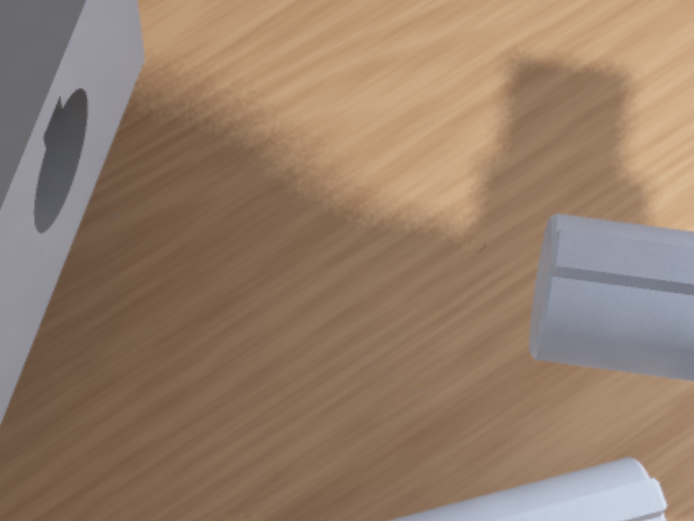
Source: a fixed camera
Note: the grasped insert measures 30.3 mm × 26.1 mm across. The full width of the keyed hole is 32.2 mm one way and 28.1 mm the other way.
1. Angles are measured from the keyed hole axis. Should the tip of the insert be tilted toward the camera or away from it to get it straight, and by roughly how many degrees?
Away from the camera, 5°
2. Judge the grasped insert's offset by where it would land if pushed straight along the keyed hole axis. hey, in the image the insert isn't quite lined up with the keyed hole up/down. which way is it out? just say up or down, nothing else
up
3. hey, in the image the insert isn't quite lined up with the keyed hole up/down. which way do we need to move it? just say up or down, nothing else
down
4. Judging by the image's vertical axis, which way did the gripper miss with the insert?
Up
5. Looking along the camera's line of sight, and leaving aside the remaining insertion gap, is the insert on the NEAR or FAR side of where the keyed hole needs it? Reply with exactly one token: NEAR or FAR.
NEAR
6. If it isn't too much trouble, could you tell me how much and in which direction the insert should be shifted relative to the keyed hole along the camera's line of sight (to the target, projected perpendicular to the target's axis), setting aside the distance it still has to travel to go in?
6 mm away from the camera
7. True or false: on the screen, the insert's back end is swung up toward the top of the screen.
True
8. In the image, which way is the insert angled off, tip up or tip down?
Tip down
